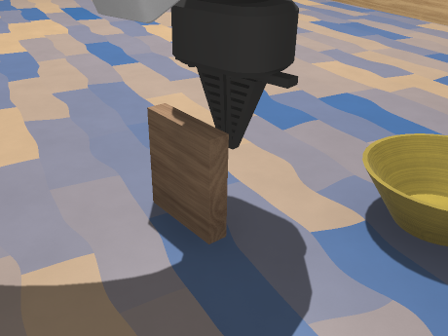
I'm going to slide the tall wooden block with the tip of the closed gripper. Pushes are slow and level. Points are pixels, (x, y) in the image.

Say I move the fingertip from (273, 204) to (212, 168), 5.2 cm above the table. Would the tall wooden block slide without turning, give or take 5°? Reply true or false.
true

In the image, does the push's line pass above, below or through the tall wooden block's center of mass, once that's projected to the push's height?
Through it

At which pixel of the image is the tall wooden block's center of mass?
(186, 171)

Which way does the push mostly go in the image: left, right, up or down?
left
